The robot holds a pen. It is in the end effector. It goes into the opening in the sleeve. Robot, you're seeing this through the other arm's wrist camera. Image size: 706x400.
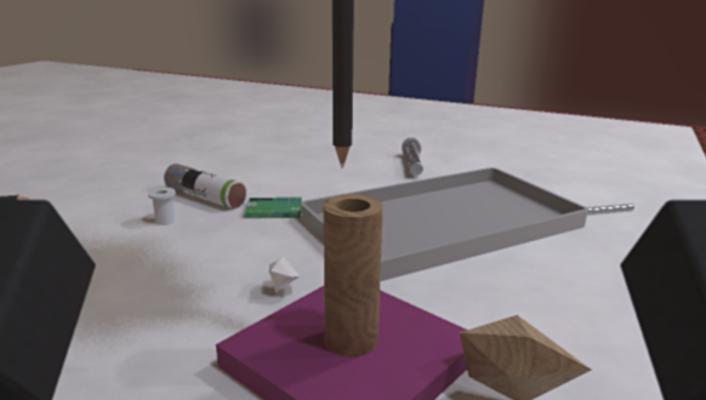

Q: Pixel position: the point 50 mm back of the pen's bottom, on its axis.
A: (342, 32)
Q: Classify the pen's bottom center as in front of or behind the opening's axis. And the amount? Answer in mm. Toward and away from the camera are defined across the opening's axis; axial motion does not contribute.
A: In front, 0.8 mm
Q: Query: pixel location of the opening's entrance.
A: (353, 205)
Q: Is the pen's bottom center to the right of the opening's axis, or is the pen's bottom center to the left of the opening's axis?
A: Left
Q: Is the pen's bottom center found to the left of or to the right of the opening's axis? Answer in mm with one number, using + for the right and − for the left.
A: -4.4
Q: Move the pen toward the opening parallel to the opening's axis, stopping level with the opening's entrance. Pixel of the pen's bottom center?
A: (342, 205)
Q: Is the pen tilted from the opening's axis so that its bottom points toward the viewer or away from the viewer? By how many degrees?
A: 0 degrees
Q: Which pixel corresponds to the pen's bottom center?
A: (342, 168)
